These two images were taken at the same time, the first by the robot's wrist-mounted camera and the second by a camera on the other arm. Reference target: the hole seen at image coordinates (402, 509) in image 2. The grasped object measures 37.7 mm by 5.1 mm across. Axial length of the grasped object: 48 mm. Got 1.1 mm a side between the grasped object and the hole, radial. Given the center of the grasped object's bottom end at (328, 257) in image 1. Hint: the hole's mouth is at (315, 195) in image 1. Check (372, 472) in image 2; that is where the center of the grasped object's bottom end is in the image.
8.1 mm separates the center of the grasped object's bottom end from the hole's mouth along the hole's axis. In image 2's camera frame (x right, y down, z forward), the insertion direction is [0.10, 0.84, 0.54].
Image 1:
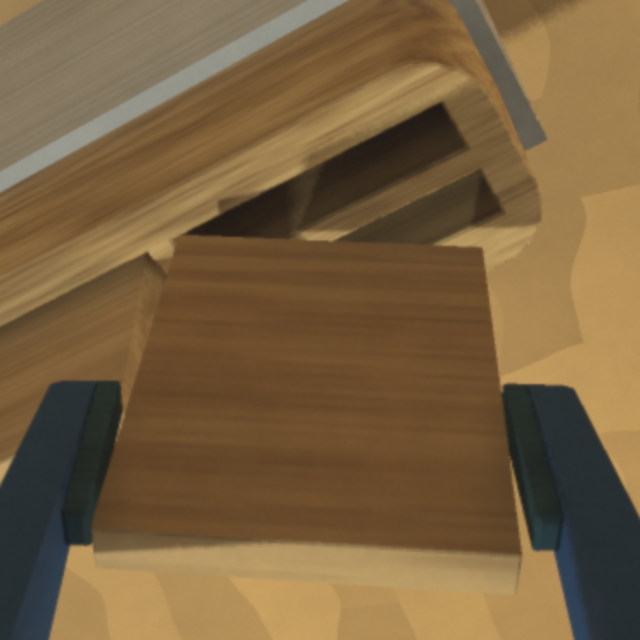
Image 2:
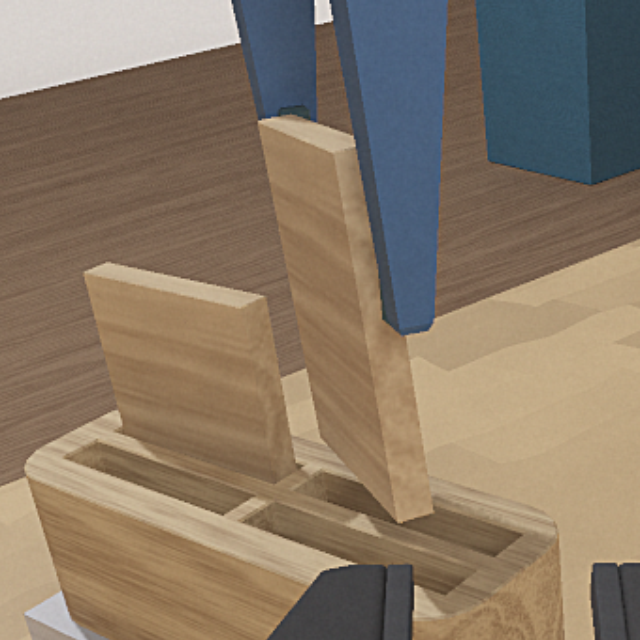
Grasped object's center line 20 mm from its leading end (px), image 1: (320, 359)
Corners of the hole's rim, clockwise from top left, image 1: (171, 240), (441, 103), (466, 148), (201, 279)
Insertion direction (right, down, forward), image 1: [-0.01, -0.52, 0.86]
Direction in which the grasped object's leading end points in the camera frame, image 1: [0.09, -0.52, 0.85]
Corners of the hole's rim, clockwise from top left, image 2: (291, 488), (322, 469), (524, 531), (493, 555)
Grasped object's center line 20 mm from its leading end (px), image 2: (348, 340)
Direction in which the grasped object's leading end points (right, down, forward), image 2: [0.14, 0.87, 0.47]
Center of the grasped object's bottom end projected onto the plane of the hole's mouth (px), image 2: (379, 520)
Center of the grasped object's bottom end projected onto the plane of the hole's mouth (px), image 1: (326, 222)

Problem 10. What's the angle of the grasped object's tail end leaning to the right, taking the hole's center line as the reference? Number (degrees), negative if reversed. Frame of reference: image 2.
-2

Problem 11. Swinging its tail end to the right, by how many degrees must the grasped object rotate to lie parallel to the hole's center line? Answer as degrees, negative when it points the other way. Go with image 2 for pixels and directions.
2

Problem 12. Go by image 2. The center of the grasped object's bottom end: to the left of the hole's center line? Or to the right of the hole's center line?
Left

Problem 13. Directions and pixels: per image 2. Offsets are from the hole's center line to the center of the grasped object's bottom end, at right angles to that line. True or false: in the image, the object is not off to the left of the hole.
False

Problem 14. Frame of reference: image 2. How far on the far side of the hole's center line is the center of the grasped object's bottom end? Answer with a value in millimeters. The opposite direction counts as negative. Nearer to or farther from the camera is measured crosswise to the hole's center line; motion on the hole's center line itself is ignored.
-3

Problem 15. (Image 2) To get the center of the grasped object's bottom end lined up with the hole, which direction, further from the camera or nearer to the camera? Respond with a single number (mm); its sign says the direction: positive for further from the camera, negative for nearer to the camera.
3

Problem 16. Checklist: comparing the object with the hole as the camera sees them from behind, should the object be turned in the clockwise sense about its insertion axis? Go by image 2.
No

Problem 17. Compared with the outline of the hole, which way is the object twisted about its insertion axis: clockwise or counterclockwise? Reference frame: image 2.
It's twisted clockwise.

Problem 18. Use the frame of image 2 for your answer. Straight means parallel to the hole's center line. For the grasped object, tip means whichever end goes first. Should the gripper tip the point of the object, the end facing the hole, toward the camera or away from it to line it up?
Away from it

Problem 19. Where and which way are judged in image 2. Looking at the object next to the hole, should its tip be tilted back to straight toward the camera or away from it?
Its tip should be tilted back away from the camera.

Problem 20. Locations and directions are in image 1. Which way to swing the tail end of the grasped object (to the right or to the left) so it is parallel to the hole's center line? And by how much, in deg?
5° right

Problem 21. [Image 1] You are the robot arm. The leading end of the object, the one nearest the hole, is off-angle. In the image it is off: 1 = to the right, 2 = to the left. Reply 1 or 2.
1
